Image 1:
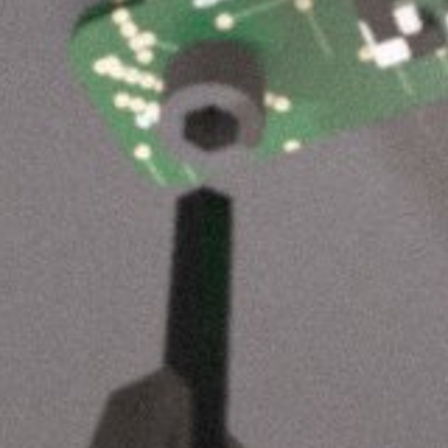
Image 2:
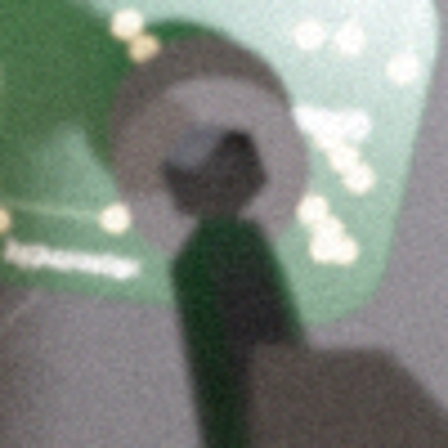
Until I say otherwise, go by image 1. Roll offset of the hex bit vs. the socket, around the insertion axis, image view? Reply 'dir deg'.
ccw 8
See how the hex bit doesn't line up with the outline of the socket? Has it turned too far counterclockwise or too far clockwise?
counterclockwise
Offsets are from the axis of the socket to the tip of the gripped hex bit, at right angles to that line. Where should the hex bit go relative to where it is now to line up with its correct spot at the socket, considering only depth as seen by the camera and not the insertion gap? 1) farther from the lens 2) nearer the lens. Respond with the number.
1
